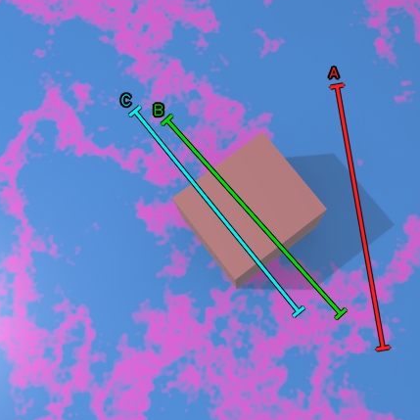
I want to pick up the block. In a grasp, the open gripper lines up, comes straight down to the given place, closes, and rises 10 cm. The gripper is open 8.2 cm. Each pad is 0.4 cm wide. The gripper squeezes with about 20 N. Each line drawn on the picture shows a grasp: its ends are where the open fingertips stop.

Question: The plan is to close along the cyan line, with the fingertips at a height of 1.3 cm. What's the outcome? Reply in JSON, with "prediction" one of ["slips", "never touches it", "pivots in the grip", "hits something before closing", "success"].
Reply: {"prediction": "success"}
